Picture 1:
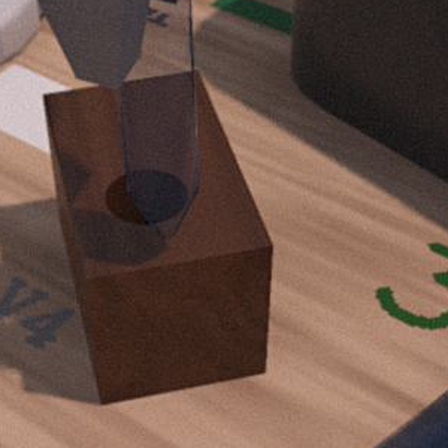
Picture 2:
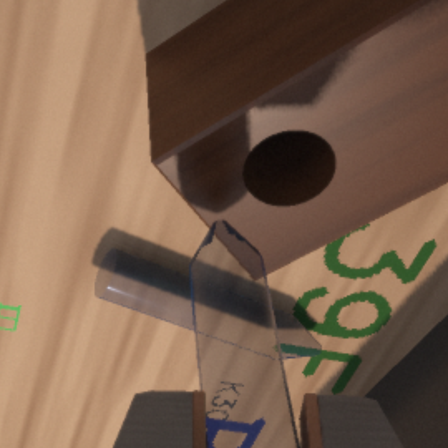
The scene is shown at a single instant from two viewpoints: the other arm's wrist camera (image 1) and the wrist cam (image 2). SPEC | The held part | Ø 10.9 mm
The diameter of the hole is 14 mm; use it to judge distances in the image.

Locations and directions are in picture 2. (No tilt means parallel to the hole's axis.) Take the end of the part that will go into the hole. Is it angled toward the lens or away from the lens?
Away from the lens
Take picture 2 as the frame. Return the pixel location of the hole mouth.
(289, 169)
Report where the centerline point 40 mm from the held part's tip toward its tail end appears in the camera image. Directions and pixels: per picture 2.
(250, 434)
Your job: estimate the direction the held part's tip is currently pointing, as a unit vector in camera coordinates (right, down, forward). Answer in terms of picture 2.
[-0.03, -0.68, 0.73]
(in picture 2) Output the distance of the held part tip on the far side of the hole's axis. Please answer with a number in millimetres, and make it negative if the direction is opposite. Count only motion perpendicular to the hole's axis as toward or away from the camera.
5.6
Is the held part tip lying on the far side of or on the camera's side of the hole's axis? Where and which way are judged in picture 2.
Far side
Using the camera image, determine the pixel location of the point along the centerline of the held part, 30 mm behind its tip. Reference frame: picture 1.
(154, 72)
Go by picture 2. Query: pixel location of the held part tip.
(220, 226)
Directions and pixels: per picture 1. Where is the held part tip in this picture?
(167, 233)
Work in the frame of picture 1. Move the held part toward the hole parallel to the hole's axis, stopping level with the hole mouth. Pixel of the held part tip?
(167, 247)
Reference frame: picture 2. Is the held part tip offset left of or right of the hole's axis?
Left
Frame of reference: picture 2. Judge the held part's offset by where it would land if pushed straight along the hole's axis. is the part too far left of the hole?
yes
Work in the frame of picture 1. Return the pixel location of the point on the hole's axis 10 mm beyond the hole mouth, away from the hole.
(143, 149)
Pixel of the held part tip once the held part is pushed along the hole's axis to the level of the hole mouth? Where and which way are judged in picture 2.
(218, 213)
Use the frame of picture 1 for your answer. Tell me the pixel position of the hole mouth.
(146, 196)
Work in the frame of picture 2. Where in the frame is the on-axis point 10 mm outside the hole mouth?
(299, 211)
